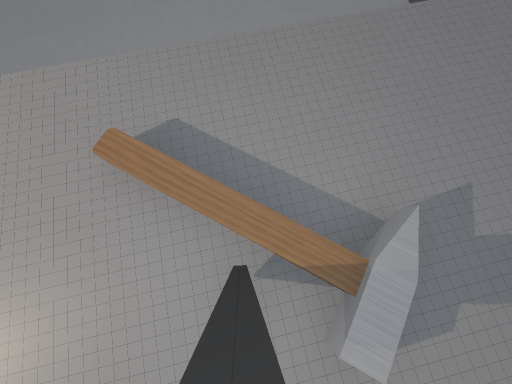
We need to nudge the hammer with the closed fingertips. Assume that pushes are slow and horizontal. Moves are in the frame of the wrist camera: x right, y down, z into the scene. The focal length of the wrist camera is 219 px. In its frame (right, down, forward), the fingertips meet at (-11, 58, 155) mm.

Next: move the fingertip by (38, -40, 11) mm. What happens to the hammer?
It slides, and turns clockwise by about 25° (seen from above).

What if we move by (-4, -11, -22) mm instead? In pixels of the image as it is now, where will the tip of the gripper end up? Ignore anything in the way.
(231, 268)

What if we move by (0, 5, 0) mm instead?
(240, 280)

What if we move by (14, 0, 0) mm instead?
(261, 273)
